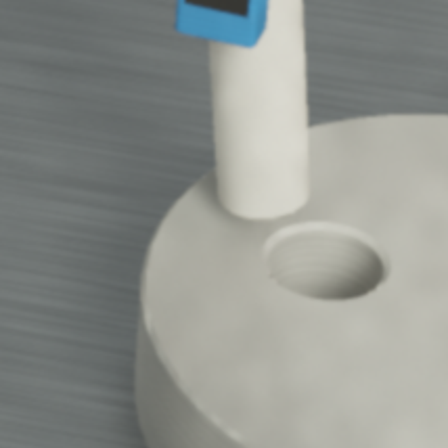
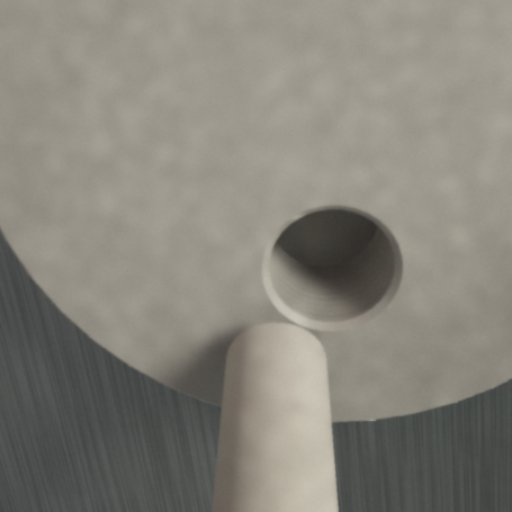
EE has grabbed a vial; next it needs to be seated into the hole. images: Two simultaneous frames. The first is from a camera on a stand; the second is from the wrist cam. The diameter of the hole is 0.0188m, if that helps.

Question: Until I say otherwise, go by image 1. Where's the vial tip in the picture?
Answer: (264,198)
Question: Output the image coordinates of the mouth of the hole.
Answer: (326,260)
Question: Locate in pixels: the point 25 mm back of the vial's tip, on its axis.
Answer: (257,65)
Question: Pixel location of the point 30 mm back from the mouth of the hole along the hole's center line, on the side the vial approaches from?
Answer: (343,104)
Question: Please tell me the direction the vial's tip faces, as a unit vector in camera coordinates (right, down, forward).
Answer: [0.06, 0.87, 0.49]
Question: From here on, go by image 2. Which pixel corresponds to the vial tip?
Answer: (276,357)
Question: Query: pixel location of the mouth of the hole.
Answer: (332,270)
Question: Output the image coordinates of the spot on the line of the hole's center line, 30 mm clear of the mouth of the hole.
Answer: (351,396)
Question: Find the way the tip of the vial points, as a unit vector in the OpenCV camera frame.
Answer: [0.01, -0.48, 0.88]
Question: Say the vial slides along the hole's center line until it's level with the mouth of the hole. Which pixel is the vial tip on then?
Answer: (276,346)
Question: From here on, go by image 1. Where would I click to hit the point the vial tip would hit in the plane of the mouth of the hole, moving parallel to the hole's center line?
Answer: (262,213)
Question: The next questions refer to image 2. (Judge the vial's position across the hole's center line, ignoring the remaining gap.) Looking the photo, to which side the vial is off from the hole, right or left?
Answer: Left
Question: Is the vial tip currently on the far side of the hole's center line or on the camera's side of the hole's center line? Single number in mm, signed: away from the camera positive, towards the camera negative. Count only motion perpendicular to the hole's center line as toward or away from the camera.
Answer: 12.5
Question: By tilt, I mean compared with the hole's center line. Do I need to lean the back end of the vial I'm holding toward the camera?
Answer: Yes.
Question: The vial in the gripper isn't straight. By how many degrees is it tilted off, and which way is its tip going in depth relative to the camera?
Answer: 7°, tip toward the camera
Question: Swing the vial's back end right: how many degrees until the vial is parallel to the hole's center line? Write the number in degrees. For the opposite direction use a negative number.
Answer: 1
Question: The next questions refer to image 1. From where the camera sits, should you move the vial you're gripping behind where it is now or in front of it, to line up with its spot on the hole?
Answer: In front
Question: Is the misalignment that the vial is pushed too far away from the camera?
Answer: Yes
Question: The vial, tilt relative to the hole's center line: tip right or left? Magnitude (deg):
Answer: Right, 7°
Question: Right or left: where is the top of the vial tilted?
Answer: left
